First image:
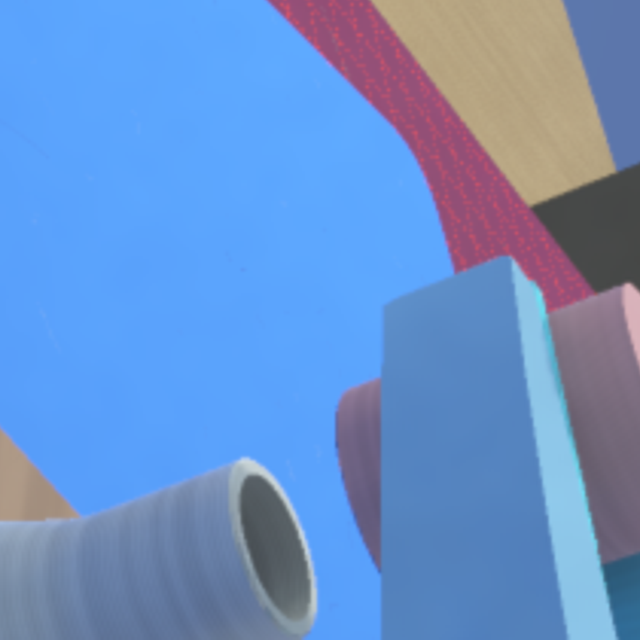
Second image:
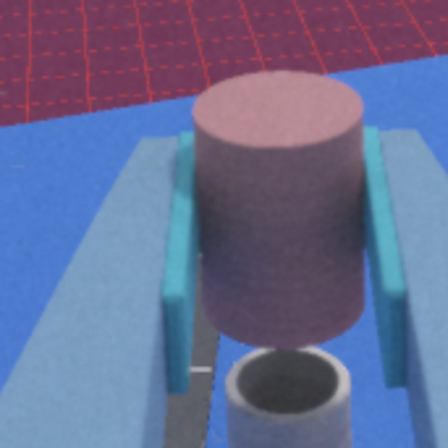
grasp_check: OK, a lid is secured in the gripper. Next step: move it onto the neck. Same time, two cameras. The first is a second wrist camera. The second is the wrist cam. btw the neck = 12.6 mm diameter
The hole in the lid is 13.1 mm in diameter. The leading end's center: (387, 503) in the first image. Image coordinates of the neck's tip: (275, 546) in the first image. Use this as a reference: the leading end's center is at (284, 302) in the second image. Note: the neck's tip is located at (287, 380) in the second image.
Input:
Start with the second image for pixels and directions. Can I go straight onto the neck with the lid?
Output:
Yes. It's lined up and straight, so guide it straight on.
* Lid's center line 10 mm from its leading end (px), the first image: (521, 455)
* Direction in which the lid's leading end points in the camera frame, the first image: [-0.85, 0.42, 0.31]
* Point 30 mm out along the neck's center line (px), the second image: (279, 105)
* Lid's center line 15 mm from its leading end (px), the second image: (279, 164)
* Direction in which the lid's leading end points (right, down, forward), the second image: [0.03, 0.96, 0.29]
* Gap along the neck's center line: 8.8 mm
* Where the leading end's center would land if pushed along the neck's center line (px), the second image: (286, 379)
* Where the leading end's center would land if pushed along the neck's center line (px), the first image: (274, 543)
